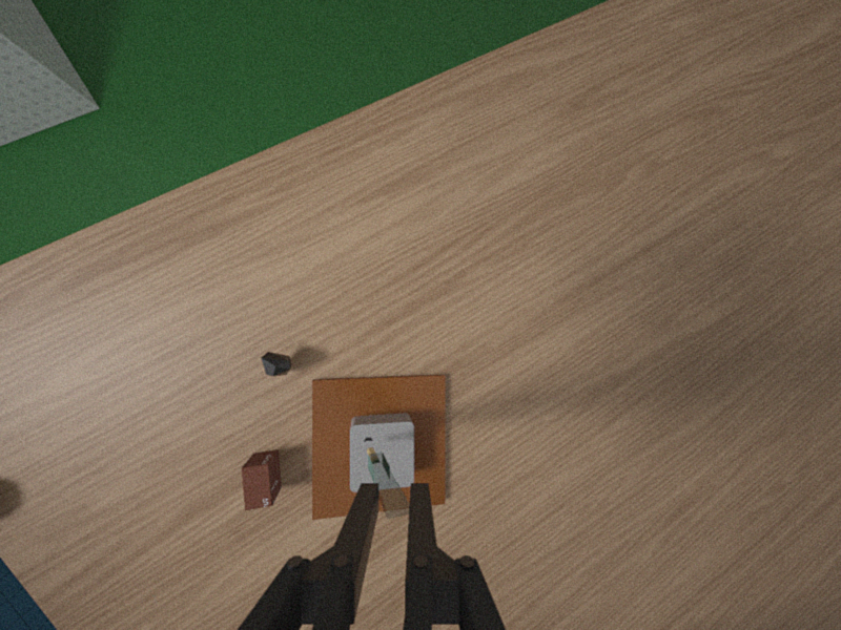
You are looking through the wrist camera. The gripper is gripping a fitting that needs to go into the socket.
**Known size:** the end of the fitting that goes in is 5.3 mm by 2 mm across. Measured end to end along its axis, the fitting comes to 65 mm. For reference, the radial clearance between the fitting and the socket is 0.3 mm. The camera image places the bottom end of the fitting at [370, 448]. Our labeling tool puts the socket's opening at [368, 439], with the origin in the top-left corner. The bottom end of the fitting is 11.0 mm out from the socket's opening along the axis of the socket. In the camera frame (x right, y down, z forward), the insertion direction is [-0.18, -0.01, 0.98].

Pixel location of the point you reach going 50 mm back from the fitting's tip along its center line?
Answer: [390, 492]
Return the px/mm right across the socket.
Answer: 1.5
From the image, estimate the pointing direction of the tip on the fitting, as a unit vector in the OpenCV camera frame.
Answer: [-0.36, -0.01, 0.93]
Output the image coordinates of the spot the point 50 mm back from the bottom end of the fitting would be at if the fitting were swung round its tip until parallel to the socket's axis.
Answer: [371, 495]
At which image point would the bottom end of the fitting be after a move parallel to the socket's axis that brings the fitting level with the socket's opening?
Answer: [370, 441]
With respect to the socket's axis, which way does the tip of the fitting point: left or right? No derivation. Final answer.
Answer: left
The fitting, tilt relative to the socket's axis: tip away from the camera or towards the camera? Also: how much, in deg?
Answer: 0°
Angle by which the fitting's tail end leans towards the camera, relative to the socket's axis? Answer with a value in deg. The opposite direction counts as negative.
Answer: 0
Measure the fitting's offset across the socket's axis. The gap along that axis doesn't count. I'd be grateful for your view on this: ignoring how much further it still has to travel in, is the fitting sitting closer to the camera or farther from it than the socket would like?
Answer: farther
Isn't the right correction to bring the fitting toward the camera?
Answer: Yes
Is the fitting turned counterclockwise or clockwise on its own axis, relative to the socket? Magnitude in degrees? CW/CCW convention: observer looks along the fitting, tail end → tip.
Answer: Hard to tell from this view: somewhere between 6° clockwise and 27° counterclockwise. I'd look again from closer, or from another side.
